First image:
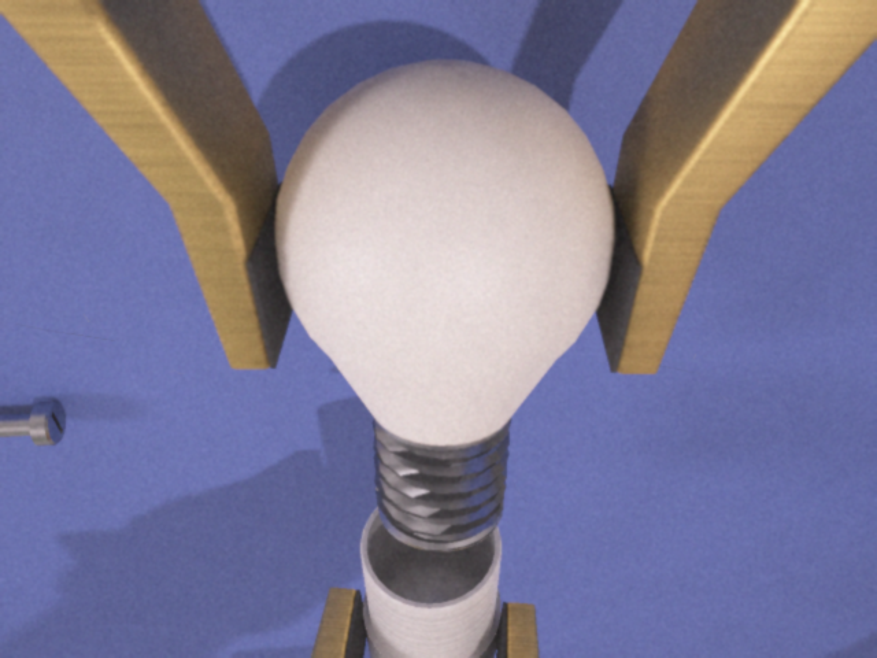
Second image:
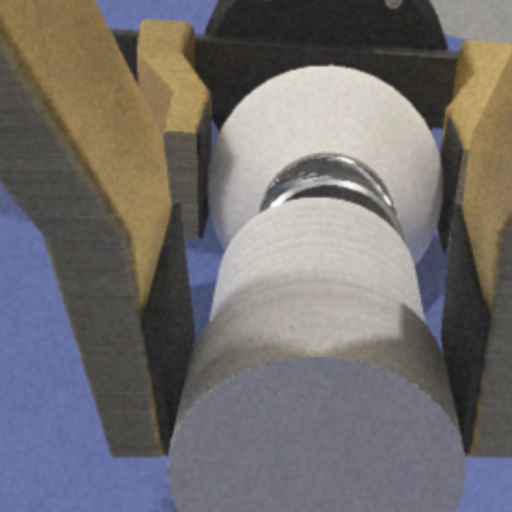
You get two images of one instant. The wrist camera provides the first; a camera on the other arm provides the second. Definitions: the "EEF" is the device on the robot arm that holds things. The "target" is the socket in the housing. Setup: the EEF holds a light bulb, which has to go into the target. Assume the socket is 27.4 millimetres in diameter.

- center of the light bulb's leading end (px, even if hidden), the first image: [440, 505]
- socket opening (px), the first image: [431, 541]
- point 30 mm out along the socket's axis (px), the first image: [429, 451]
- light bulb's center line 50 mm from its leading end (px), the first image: [443, 279]
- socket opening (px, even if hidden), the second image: [317, 289]
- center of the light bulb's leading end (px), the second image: [329, 257]
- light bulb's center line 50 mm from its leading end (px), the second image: [325, 197]
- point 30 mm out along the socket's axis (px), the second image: [317, 209]
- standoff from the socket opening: 12 mm
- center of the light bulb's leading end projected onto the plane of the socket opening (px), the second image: [329, 293]
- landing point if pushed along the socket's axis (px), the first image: [440, 539]
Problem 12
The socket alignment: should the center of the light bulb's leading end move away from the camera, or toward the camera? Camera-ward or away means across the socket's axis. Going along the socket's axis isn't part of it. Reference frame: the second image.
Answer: toward
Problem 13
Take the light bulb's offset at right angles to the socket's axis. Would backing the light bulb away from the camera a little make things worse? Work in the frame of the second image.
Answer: Yes
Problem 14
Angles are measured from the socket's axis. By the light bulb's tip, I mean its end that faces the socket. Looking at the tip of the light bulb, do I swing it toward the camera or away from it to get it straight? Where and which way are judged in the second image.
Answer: Away
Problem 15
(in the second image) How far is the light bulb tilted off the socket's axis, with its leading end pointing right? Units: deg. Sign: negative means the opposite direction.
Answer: 0
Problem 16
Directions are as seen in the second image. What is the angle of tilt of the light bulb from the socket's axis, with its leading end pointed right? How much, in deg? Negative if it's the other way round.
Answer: 0
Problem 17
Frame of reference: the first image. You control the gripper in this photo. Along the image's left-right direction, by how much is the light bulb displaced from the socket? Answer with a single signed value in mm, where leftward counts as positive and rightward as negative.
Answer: -2 mm
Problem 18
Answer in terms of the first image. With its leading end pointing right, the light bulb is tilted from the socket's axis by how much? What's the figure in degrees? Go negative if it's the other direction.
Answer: -1
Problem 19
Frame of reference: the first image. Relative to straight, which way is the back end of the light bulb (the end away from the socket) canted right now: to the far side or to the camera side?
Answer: Far side
